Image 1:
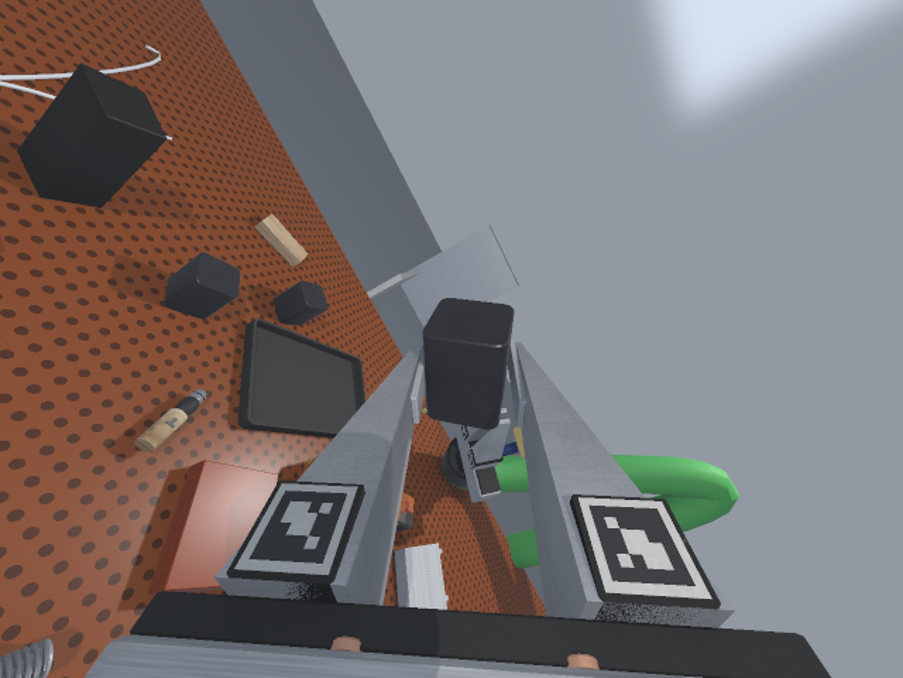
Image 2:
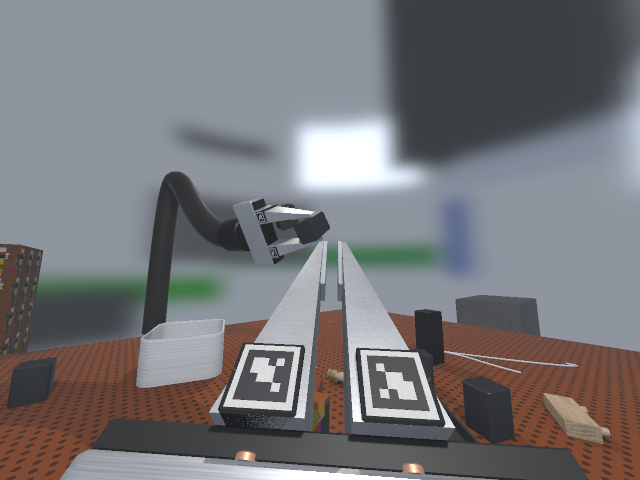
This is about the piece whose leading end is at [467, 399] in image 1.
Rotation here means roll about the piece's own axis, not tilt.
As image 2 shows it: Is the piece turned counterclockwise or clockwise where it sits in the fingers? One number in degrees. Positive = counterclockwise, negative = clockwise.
10
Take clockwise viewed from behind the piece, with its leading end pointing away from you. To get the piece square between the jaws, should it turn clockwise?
no
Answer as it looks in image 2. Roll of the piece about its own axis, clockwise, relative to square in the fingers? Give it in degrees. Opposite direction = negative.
-10
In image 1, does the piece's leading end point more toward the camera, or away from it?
away
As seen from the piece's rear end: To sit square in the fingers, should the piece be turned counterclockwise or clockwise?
counterclockwise
